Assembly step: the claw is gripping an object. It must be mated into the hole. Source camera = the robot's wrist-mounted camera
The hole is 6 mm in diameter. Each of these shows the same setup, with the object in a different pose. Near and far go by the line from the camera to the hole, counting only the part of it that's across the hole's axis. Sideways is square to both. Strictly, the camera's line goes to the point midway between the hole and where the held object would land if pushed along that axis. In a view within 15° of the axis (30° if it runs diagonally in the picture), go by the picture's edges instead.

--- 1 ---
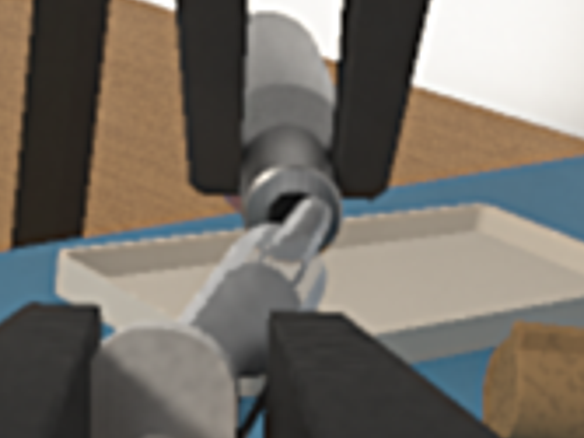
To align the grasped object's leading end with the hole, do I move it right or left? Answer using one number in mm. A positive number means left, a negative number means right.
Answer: 2

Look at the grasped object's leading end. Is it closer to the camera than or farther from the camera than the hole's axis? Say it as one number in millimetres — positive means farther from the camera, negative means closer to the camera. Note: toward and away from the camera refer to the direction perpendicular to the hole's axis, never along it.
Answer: 0
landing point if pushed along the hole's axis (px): (312, 211)
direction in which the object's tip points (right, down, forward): [0.24, -0.46, 0.86]

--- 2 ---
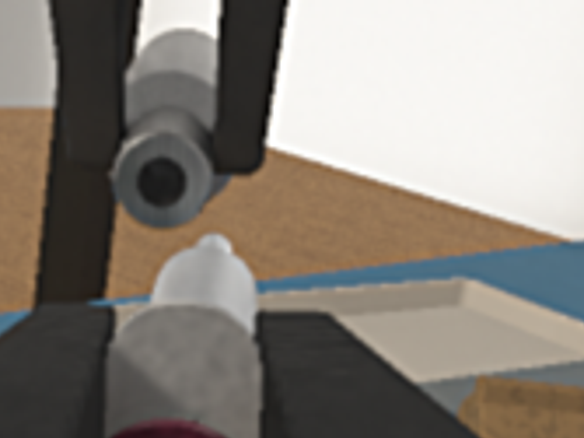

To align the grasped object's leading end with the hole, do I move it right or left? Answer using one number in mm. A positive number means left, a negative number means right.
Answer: 6

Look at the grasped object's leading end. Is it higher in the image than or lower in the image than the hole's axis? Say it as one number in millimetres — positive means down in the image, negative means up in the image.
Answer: 7
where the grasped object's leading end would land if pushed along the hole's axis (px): (213, 240)
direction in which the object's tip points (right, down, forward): [0.05, -0.39, 0.92]

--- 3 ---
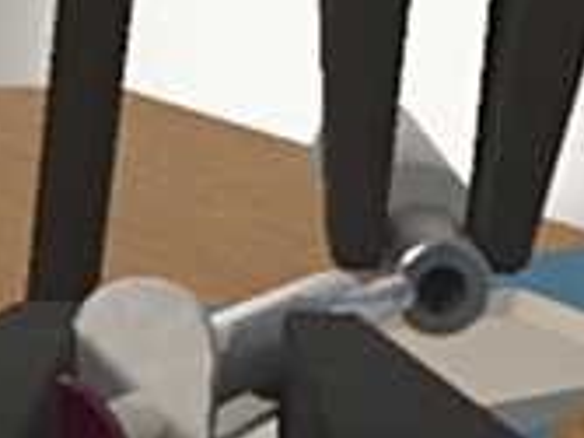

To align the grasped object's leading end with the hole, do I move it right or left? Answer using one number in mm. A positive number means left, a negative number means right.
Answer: -5

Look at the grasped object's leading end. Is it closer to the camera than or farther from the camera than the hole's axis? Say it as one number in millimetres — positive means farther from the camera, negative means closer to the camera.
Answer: -3
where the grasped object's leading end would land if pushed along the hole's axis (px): (394, 286)
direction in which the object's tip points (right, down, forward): [0.40, -0.29, 0.87]

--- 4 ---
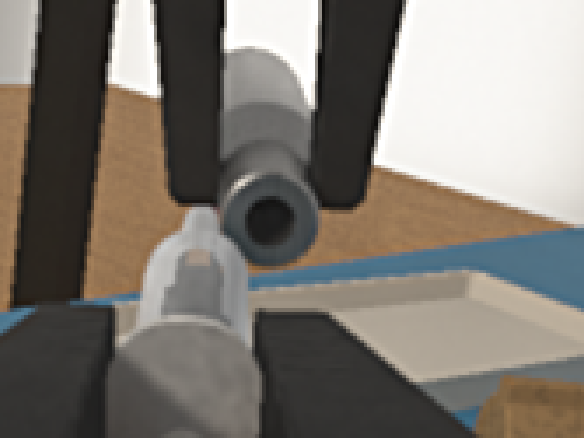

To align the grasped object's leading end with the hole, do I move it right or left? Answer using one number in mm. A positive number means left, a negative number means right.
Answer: -8

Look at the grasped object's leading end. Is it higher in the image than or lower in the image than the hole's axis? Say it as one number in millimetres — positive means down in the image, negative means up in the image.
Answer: 0
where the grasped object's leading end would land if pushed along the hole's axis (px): (202, 219)
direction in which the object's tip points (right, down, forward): [0.03, -0.45, 0.89]

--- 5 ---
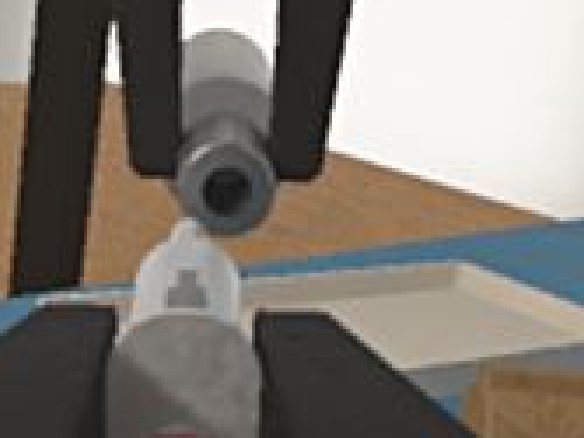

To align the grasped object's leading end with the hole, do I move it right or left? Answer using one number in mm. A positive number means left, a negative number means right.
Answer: -4

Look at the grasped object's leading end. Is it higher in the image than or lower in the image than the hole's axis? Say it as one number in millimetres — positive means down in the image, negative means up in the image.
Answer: 4
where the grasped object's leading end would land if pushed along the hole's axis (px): (190, 221)
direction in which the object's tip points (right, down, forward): [0.01, -0.42, 0.91]

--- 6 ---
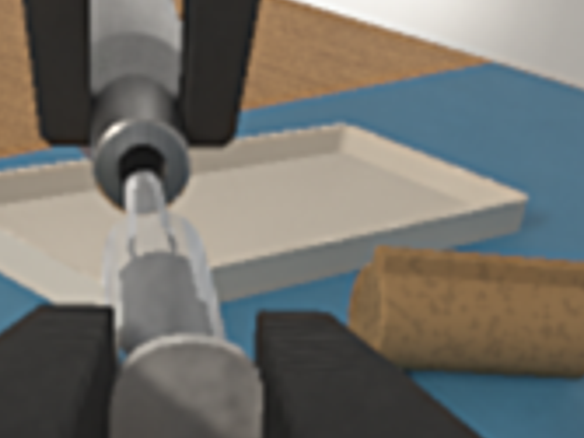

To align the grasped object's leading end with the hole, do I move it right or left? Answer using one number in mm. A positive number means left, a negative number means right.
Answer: 0

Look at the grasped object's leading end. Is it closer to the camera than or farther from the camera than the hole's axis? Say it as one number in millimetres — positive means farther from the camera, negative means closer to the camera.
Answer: 0
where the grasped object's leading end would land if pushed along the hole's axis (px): (140, 171)
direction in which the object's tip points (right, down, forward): [-0.08, -0.51, 0.85]

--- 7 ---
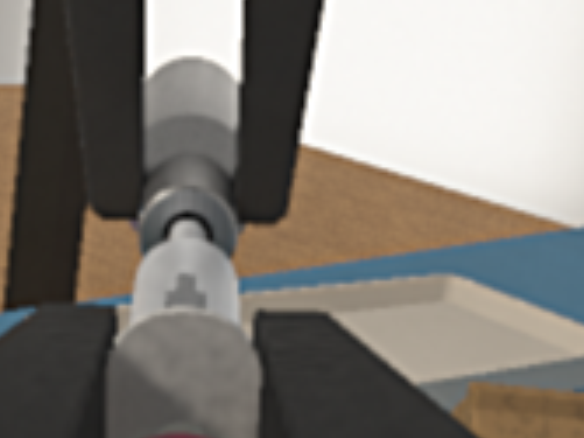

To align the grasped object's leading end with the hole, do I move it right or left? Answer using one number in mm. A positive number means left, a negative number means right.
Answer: 0

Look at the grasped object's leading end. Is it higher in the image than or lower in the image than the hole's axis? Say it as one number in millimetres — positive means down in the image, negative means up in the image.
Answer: 0
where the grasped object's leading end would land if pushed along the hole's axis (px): (187, 236)
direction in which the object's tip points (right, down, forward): [0.00, -0.42, 0.91]

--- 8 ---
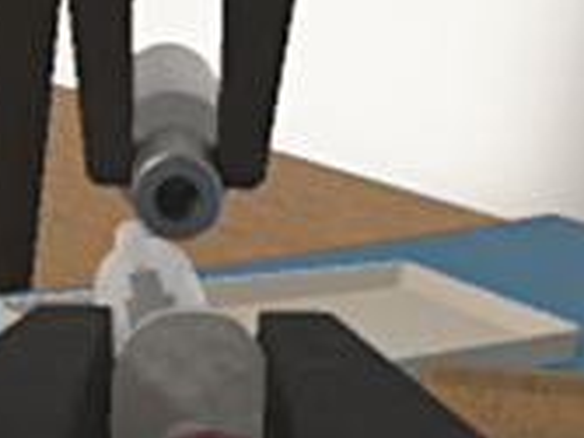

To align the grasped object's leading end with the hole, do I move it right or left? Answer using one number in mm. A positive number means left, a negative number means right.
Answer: -6

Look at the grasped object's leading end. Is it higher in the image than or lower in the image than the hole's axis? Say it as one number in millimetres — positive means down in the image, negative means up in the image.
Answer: 0
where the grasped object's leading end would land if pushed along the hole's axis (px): (133, 198)
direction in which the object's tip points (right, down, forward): [-0.10, -0.42, 0.90]
